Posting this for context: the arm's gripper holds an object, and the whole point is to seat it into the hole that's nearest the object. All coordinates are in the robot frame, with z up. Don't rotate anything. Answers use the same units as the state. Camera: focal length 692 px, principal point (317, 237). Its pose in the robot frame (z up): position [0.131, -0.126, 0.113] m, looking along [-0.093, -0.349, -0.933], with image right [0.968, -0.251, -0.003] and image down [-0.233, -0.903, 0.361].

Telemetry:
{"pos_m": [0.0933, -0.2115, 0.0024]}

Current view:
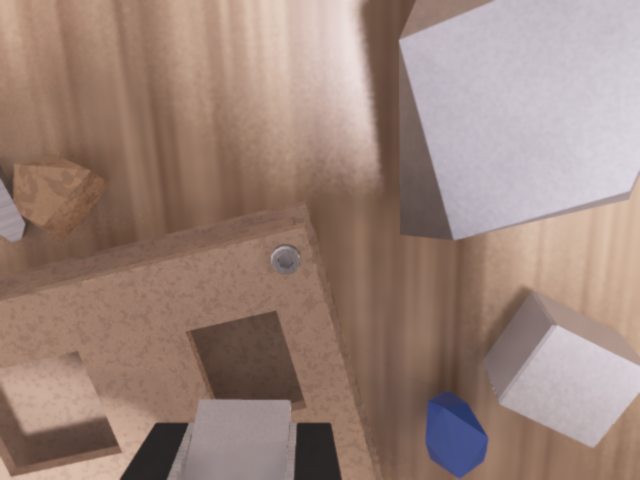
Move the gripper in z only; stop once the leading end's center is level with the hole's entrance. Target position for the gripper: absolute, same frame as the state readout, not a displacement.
[0.0933, -0.2115, -0.0127]
